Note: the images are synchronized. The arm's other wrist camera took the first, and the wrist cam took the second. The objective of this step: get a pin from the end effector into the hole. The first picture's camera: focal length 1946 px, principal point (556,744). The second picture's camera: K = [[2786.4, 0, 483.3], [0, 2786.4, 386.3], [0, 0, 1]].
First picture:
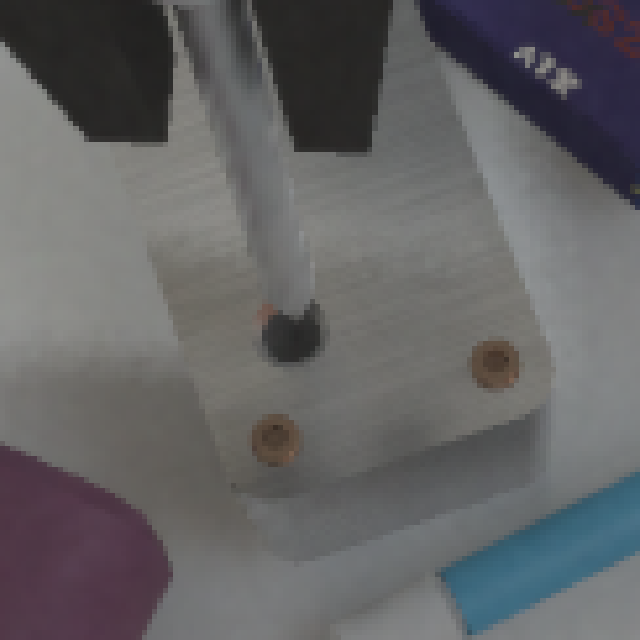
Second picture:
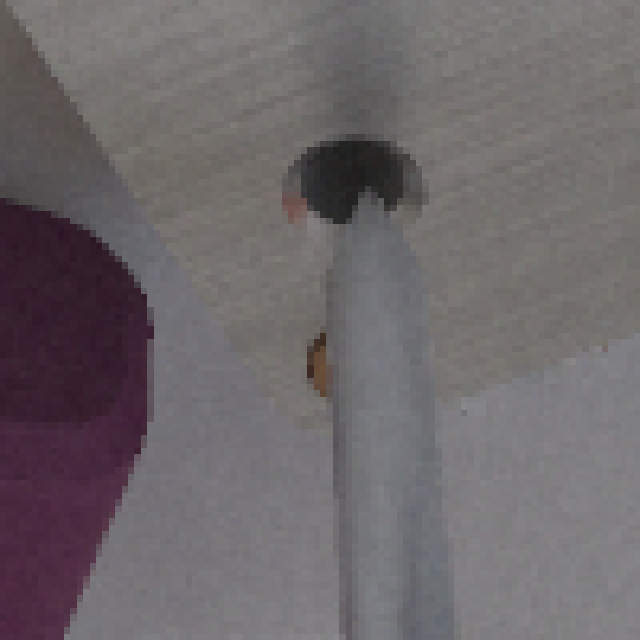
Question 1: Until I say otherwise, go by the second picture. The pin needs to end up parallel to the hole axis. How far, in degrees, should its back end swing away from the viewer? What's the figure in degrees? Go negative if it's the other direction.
2

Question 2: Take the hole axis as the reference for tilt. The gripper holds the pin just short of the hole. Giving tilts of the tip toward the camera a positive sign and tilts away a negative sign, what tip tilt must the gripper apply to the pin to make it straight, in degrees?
+2°

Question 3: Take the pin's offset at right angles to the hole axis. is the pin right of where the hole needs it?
yes

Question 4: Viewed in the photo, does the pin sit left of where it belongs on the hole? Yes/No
No

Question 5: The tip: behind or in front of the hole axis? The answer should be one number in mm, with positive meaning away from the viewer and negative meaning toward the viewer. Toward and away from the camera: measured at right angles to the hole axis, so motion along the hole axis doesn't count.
-0.9

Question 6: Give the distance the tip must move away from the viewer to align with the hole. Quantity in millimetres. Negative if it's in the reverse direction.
0.9
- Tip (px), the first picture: (297,318)
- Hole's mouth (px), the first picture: (290,331)
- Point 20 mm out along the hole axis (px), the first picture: (262,243)
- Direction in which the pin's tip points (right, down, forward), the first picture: [-0.01, 0.20, 0.98]
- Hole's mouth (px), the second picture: (353,194)
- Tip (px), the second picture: (368,194)
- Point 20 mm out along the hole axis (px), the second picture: (370,452)
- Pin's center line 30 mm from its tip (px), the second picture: (396,595)
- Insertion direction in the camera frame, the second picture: [-0.07, -0.66, 0.75]
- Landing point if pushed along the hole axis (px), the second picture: (367,179)
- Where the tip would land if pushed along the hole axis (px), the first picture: (298,323)
